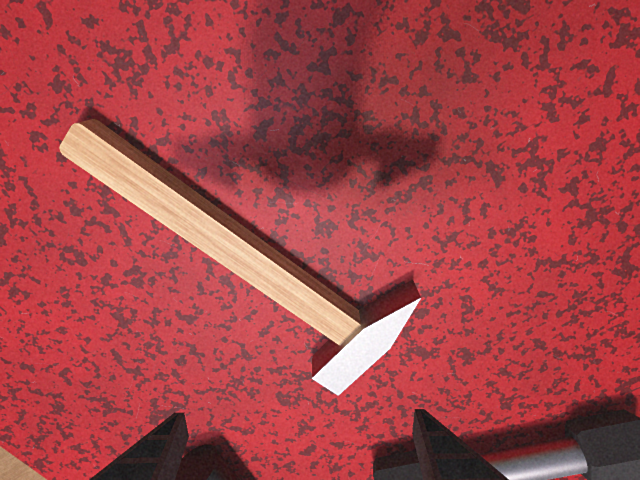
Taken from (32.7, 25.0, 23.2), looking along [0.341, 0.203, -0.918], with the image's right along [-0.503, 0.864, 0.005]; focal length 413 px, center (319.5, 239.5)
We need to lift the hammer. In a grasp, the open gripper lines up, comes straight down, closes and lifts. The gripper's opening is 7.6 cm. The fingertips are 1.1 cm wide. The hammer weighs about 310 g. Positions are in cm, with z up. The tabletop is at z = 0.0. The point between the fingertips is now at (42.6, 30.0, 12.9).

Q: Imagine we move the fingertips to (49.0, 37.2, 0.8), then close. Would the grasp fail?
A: Yes.
